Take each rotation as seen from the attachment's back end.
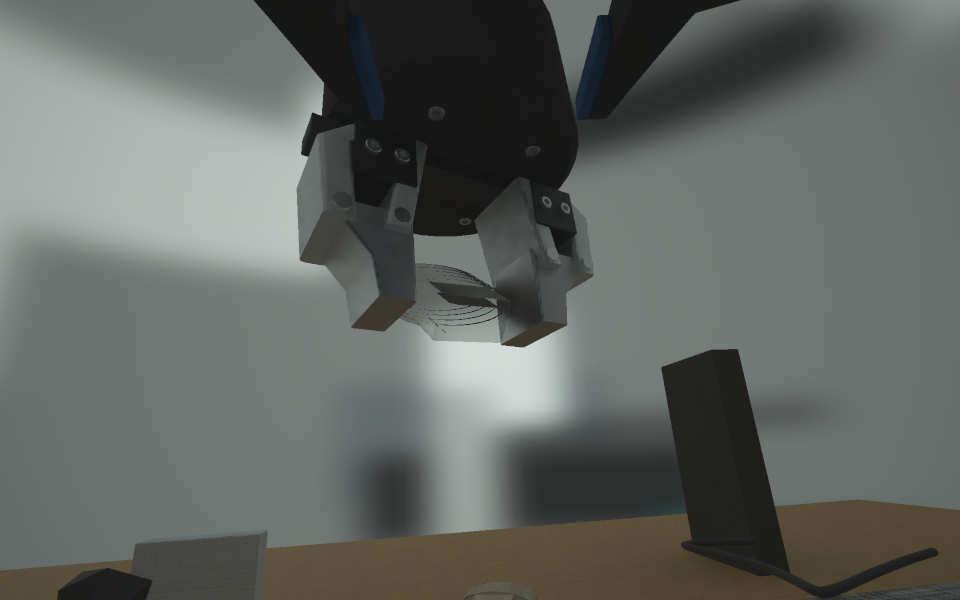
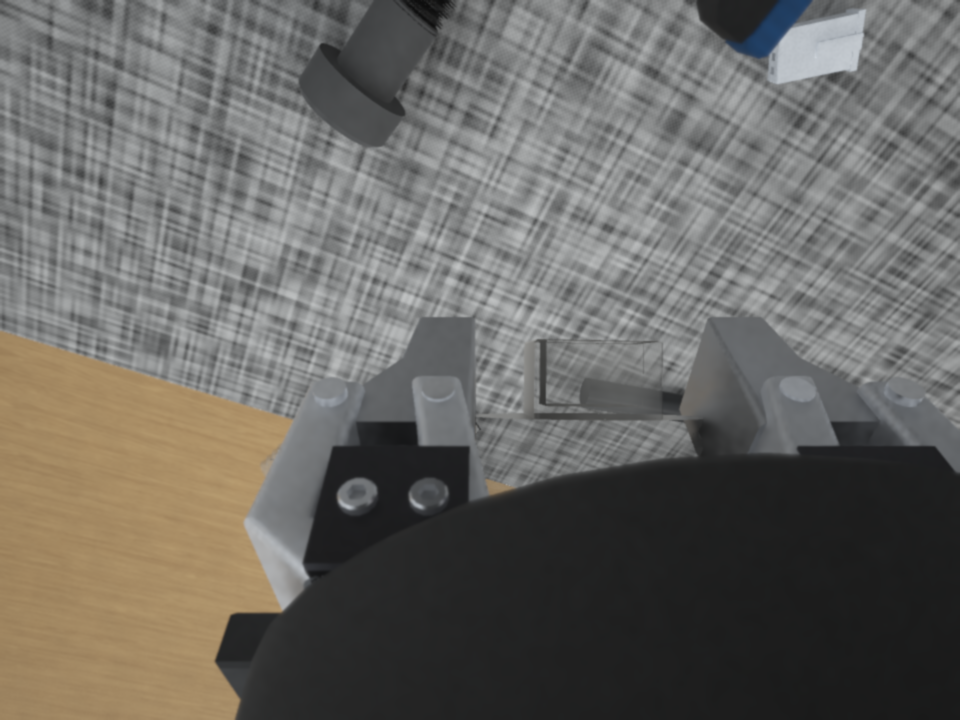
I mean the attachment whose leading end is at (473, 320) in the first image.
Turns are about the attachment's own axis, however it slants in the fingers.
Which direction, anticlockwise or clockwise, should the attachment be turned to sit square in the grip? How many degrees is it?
anticlockwise, 5 degrees
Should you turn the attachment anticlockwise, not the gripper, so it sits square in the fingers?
yes
